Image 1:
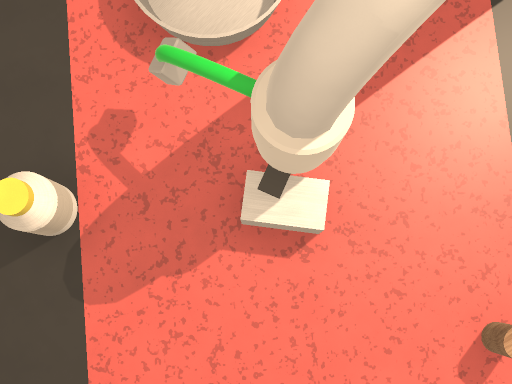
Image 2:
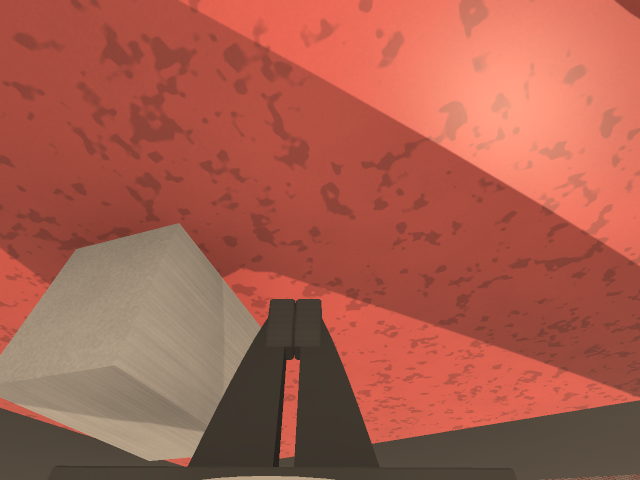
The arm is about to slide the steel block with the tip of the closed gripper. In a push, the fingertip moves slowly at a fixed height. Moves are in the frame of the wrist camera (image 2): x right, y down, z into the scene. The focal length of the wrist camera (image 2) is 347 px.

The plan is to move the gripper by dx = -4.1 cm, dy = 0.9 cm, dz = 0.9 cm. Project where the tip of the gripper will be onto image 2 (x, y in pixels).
[192, 324]

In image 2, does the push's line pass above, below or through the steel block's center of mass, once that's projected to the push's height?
Through it

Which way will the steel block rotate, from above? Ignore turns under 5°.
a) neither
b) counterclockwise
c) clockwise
a

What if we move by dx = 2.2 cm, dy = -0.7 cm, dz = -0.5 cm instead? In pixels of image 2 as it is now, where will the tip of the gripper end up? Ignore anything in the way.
[357, 289]
